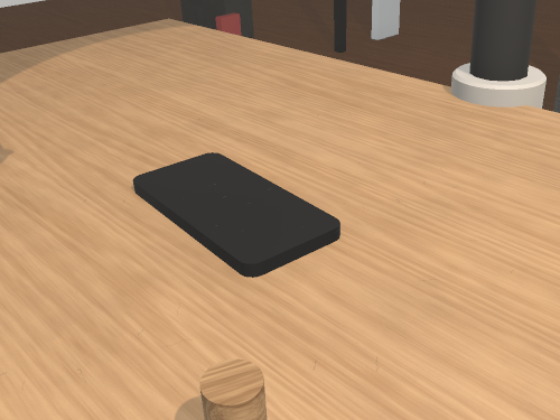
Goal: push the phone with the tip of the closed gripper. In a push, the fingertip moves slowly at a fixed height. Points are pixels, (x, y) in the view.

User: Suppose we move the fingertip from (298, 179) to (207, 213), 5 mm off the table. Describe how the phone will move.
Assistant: It slides along with almost no turn.
